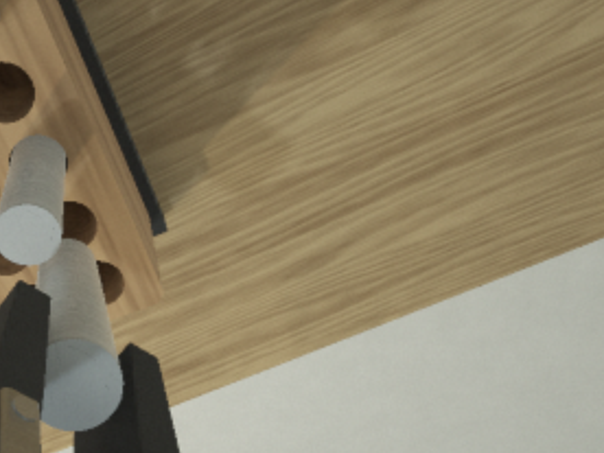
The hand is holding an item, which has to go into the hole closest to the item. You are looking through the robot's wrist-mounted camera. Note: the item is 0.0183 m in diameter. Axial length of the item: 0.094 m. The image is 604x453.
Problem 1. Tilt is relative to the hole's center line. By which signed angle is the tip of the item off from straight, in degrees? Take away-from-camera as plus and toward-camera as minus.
+16°
